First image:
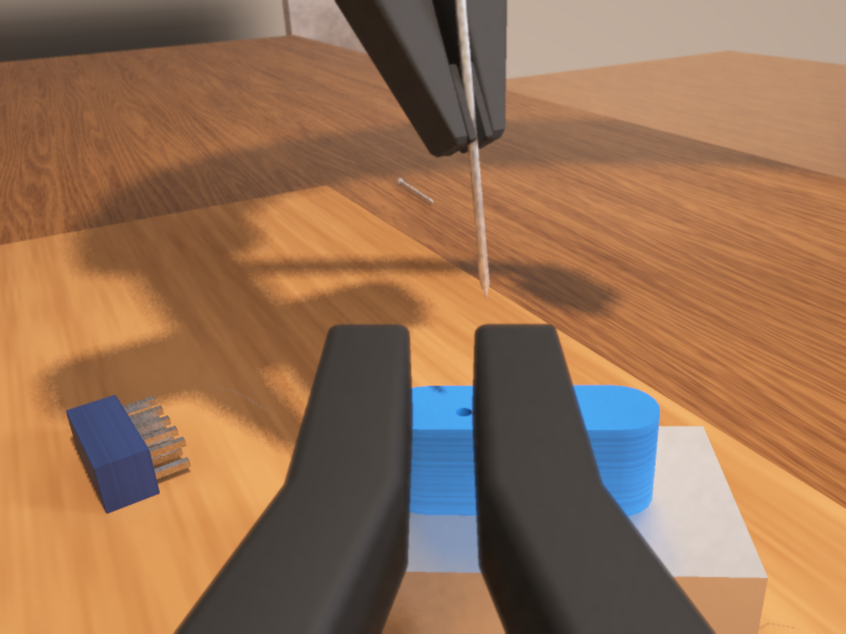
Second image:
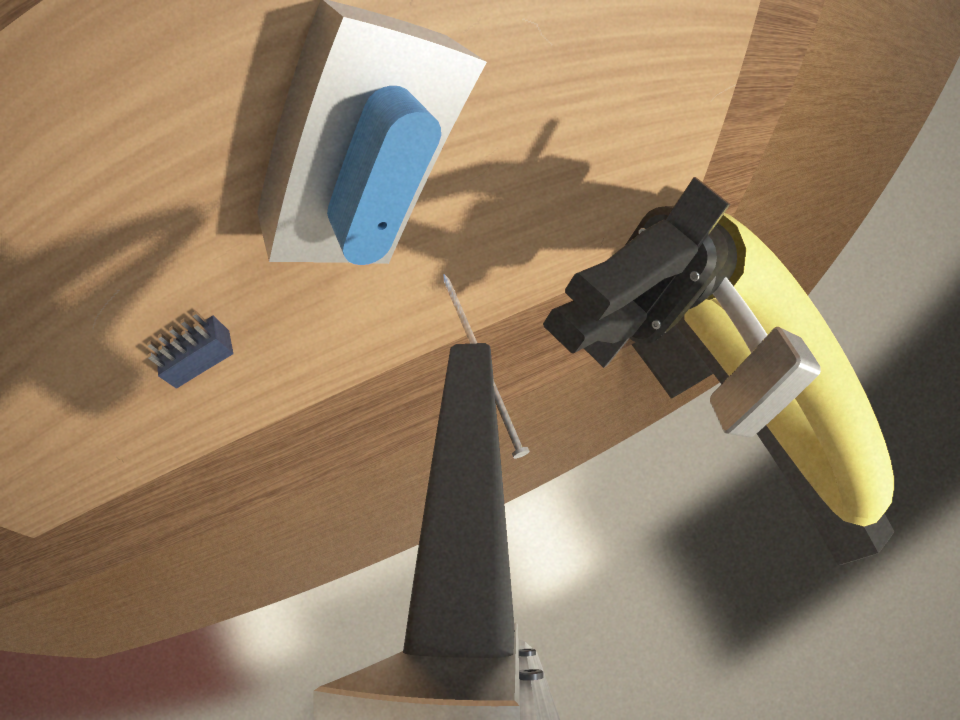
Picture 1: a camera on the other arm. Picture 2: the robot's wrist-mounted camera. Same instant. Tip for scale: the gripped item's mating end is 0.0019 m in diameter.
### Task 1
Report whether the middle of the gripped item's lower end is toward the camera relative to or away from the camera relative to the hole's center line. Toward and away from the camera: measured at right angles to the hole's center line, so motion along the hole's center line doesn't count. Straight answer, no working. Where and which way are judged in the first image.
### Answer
Toward
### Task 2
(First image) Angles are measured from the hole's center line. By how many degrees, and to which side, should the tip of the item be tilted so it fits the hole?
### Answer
4° to the left
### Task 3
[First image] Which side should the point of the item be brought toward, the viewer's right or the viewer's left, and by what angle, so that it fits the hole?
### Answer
The viewer's left, 4°
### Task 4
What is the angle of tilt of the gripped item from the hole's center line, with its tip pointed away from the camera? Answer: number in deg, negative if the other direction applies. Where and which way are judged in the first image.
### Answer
-5
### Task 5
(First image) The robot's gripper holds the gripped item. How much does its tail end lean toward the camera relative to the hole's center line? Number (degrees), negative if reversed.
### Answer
-5
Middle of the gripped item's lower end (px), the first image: (485, 297)
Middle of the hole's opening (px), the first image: (463, 412)
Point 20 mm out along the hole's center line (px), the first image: (461, 331)
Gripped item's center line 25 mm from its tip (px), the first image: (474, 169)
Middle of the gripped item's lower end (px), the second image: (443, 274)
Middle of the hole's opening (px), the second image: (382, 225)
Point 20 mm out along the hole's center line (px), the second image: (402, 263)
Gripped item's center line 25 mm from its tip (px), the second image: (471, 339)
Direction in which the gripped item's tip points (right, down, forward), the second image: [-0.34, -0.81, 0.47]
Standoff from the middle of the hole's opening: 31.2 mm
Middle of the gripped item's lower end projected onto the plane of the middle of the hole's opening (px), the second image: (406, 214)
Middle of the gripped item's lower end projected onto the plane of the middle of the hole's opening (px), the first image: (488, 431)
